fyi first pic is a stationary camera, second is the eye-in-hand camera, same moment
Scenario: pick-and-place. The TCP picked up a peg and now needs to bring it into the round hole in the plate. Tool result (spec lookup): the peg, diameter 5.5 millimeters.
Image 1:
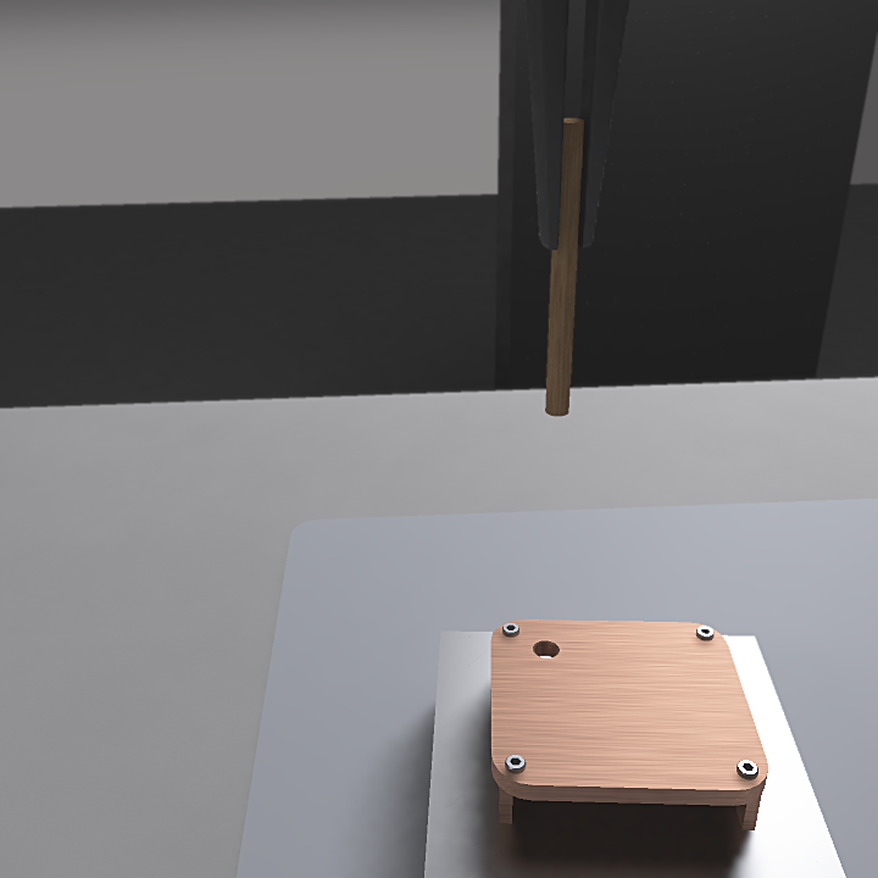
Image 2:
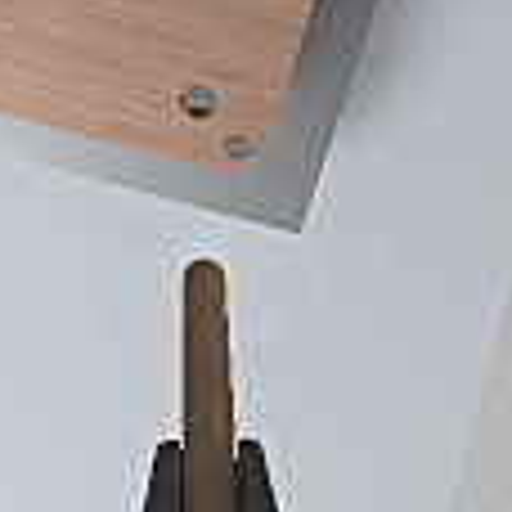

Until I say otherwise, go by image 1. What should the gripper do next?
It's lined up and straight, so slide it straight in.
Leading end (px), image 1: (557, 411)
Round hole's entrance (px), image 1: (546, 649)
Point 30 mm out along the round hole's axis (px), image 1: (550, 556)
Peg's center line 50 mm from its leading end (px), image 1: (567, 197)
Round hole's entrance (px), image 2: (199, 101)
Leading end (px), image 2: (204, 278)
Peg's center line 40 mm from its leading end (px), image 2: (209, 467)
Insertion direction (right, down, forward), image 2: [-0.01, -0.24, 0.97]
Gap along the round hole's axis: 71 mm
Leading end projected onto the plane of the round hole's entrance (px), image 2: (199, 101)
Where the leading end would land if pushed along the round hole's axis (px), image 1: (545, 649)
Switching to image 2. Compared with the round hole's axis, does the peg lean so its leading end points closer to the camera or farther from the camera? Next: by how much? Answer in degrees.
0°
